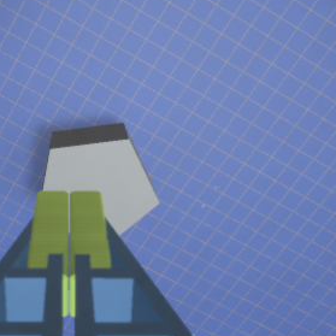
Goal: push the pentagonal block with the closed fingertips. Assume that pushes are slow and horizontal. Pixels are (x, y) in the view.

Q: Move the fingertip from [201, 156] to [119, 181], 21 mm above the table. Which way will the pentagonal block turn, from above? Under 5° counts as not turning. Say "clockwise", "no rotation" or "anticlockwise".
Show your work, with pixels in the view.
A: In the view, it goes mostly left.
The center of mass is at [94, 182]. Projected to the push's height, it's at [95, 187].
The push's line passes through the center of mass.
Pushing left, through the center of mass, slides it with almost no turn.
Answer: no rotation
